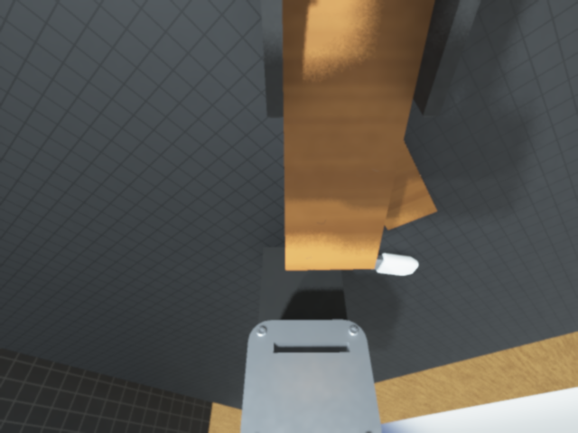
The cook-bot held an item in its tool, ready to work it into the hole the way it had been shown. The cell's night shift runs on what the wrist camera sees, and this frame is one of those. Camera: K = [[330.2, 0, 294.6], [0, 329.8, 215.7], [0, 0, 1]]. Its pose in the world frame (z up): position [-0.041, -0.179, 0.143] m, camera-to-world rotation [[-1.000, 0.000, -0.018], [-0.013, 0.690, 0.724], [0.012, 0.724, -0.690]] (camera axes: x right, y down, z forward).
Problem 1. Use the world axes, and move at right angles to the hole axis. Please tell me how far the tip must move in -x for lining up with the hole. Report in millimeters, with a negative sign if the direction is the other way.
-4.9
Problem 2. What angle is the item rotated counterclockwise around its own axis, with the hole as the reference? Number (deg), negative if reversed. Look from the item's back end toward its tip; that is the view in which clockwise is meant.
+1.2
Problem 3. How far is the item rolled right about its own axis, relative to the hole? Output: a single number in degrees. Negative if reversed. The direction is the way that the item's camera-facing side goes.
+1.2
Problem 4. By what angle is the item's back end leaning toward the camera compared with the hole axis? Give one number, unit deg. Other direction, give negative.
-8.4
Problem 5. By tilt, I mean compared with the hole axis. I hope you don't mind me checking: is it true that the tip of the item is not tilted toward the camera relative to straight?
No
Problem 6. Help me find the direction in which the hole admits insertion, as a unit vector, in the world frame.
[0.00, 1.00, 0.00]
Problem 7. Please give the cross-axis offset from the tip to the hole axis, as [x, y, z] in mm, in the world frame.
[4.9, 0.0, 11.2]
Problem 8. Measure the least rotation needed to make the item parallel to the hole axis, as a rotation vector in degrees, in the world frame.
[-9, 0, 0]
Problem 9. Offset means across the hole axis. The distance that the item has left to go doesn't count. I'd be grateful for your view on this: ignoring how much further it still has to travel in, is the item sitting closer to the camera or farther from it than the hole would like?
farther
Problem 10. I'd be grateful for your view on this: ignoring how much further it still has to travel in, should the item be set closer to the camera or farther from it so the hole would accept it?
closer
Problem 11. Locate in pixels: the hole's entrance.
[311, 347]
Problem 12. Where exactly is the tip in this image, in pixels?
[329, 266]
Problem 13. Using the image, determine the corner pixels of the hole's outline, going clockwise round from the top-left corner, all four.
[273, 342], [348, 341], [349, 352], [273, 352]
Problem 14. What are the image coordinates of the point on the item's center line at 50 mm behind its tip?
[343, 134]
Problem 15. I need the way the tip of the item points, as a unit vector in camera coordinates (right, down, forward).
[-0.01, 0.79, 0.61]
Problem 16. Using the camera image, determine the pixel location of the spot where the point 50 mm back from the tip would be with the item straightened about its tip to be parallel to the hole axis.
[347, 149]
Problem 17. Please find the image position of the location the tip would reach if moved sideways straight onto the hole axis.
[317, 294]
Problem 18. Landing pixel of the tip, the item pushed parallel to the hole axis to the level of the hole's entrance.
[321, 322]
